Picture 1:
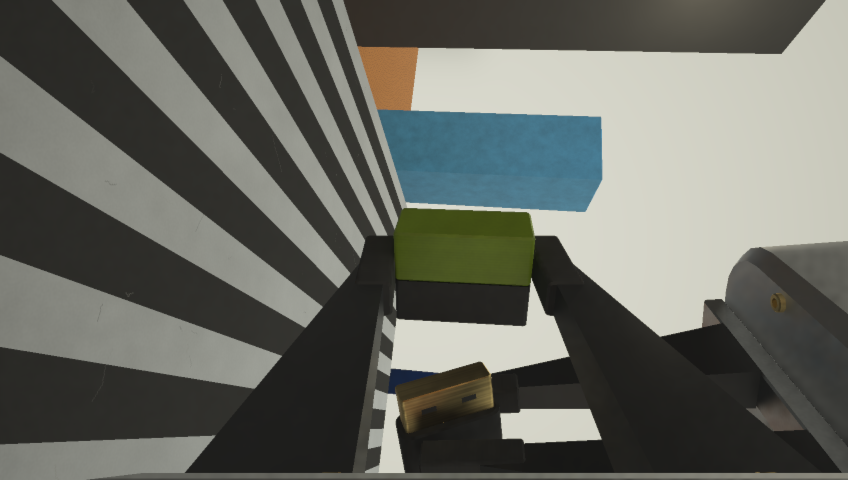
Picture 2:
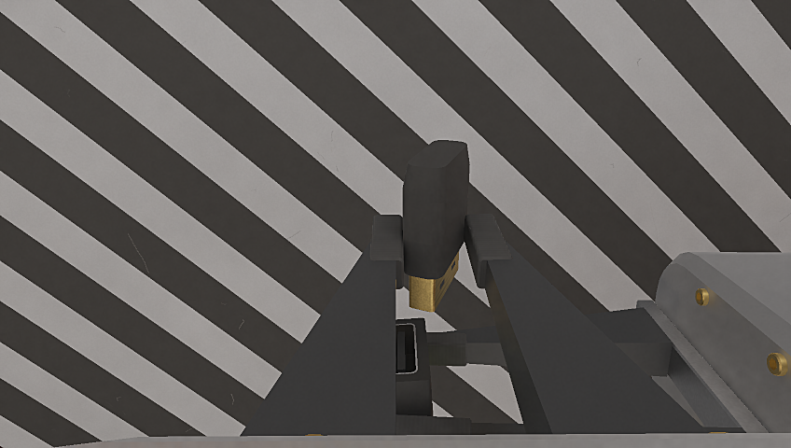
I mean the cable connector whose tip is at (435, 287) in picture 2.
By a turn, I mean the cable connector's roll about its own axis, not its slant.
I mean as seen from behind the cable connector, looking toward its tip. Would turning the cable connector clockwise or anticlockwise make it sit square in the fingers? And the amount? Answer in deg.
22 deg anticlockwise

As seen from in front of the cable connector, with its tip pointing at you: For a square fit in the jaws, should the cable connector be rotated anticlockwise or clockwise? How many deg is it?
22 deg clockwise
